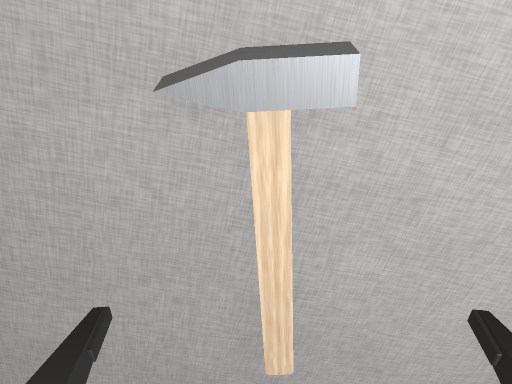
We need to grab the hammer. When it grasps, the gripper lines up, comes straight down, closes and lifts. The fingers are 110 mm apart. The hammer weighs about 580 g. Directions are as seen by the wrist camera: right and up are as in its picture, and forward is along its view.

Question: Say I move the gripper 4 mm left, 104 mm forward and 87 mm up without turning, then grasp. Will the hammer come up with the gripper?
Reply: Yes

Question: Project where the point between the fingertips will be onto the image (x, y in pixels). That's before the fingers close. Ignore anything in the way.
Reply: (267, 104)

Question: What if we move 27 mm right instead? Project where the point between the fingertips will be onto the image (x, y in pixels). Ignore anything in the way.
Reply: (377, 313)

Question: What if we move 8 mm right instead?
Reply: (314, 313)

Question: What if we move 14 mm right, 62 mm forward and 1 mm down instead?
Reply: (308, 275)
